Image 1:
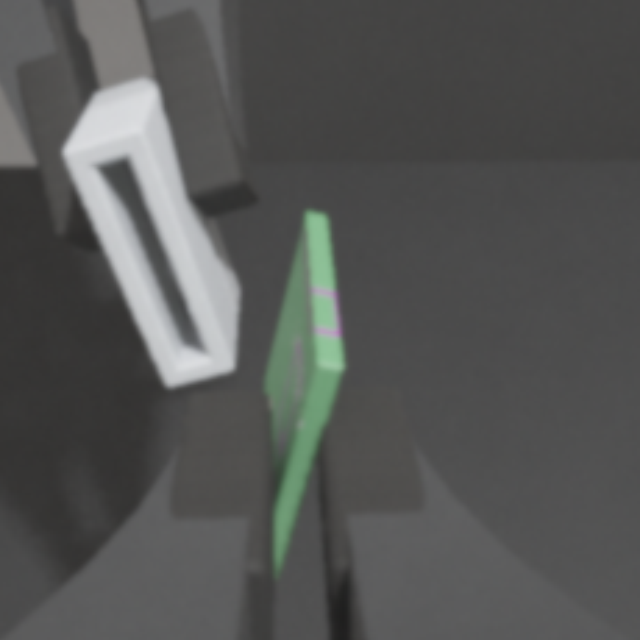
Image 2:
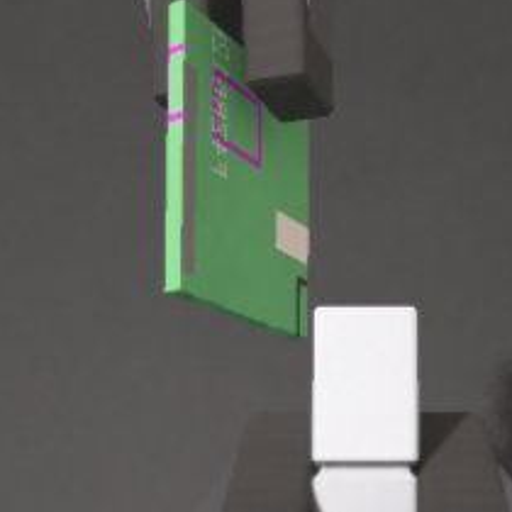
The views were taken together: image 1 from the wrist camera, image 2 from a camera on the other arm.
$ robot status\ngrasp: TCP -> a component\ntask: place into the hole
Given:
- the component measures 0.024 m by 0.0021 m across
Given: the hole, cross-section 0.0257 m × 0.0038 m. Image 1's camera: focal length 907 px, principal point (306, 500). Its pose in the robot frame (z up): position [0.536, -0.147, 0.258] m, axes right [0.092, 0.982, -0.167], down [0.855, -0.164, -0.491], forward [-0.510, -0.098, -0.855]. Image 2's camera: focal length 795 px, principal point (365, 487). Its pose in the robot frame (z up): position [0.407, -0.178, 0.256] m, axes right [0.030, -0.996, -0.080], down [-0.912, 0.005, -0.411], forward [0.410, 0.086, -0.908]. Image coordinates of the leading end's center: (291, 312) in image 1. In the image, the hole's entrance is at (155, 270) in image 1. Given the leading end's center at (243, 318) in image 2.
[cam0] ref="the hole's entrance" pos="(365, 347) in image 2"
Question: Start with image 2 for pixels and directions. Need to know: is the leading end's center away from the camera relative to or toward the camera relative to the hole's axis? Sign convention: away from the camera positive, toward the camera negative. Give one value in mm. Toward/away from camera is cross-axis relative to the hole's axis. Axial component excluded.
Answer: 8.3

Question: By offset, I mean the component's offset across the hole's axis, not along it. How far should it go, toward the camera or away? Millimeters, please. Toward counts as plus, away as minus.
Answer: +8.3 mm

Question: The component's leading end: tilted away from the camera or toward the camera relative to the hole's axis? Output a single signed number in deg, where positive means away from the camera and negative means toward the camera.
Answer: 0

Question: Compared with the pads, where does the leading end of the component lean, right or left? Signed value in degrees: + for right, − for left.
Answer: 0

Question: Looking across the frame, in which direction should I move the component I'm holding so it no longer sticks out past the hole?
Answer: To the right.

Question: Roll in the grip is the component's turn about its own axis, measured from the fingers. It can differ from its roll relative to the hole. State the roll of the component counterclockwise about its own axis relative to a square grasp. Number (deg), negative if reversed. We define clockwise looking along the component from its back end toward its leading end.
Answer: -15

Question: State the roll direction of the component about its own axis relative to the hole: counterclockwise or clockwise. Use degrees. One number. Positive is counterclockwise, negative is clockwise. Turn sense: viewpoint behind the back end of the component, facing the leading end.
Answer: -29

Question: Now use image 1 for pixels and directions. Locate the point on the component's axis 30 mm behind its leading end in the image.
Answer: (295, 468)

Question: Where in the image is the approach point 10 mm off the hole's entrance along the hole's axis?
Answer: (145, 310)

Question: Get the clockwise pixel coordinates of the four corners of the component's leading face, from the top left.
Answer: (306, 211), (325, 215), (277, 400), (260, 397)

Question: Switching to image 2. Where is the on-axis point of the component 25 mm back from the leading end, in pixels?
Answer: (245, 114)

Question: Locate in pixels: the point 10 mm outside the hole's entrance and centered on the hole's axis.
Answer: (365, 257)

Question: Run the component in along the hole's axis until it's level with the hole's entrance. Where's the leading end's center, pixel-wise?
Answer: (243, 361)

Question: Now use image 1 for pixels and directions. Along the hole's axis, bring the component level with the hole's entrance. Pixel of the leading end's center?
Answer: (290, 292)

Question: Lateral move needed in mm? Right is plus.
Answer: -16.1 mm

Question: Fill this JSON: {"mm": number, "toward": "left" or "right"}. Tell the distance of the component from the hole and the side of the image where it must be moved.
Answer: {"mm": 16.1, "toward": "left"}
